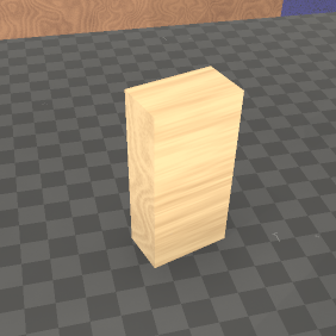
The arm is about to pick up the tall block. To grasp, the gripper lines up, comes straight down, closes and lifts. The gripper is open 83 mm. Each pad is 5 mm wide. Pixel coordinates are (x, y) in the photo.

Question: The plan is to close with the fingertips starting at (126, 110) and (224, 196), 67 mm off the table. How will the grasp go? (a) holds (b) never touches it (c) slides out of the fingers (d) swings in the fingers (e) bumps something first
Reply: a
